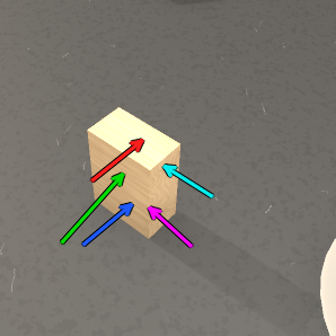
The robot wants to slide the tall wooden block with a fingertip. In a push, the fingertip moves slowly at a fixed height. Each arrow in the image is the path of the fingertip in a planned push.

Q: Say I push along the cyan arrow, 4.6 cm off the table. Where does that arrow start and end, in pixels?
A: From (211, 196) to (165, 166)

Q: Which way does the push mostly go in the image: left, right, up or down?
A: left

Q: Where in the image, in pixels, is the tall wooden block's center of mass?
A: (134, 174)

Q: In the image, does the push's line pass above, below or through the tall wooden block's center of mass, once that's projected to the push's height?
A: Above it

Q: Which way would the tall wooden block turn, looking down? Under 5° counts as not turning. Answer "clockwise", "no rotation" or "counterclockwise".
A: counterclockwise
